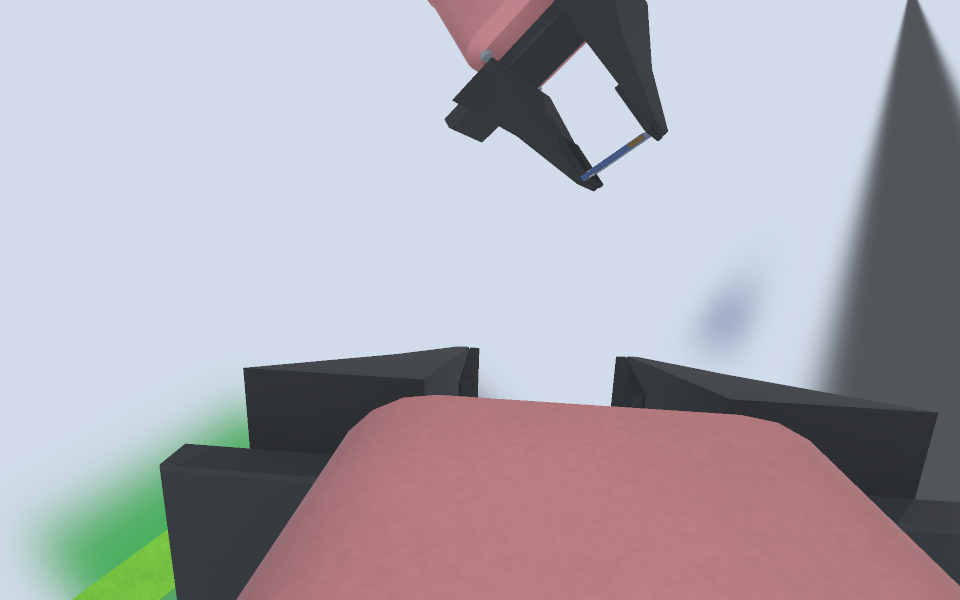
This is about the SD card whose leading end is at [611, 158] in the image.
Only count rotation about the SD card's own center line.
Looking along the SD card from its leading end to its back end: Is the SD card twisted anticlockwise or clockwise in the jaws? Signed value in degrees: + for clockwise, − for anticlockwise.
5

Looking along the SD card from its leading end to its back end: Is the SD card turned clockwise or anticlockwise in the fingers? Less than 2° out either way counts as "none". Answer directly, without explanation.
Clockwise

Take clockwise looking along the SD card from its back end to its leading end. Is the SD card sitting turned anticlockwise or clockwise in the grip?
Anticlockwise
